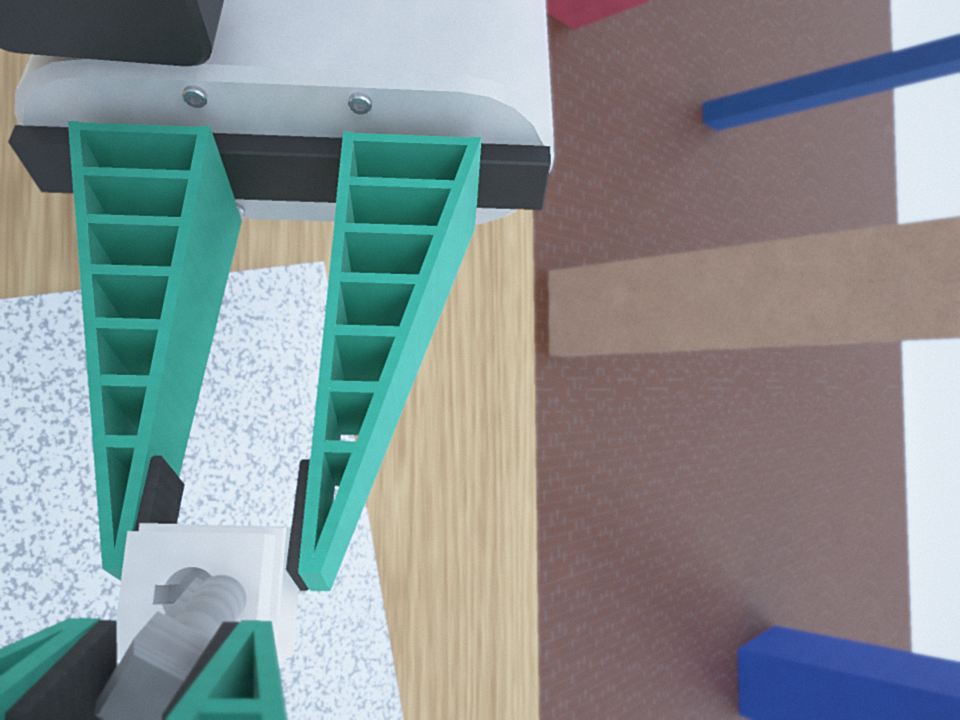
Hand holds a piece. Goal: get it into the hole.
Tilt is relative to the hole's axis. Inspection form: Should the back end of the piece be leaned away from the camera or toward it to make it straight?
The back end should be leaned 3.3° toward the camera.

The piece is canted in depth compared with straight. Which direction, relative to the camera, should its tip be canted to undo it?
Away from the camera

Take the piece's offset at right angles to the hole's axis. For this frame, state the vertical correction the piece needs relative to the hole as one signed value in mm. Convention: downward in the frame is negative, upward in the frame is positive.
+1.0 mm

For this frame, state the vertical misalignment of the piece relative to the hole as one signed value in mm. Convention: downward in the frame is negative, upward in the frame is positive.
-1.0 mm

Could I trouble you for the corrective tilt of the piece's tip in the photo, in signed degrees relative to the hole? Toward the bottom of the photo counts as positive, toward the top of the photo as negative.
+20.7°

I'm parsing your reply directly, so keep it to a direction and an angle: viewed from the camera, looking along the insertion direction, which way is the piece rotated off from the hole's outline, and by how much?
clockwise 29.4°

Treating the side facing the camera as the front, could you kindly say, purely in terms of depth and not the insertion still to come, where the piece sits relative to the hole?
In front of it

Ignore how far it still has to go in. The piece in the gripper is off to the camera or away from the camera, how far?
To the camera, 5.3 mm.

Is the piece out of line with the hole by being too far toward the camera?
Yes
